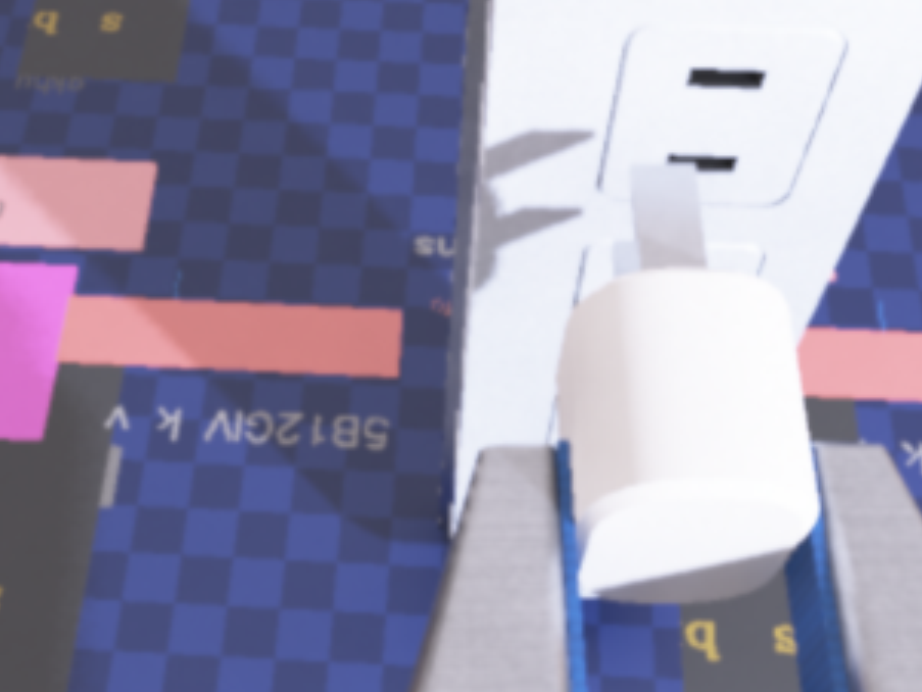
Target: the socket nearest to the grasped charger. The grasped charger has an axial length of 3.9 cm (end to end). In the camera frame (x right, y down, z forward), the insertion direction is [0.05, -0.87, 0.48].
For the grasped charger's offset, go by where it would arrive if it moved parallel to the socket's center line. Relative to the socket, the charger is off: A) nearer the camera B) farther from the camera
B
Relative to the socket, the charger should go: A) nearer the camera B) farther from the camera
A
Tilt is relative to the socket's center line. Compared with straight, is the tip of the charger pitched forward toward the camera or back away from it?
The tip is pitched forward toward the camera.
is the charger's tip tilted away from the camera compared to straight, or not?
no
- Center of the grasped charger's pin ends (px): [650, 205]
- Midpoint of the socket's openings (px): [712, 122]
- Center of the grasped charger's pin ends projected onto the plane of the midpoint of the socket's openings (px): [647, 140]
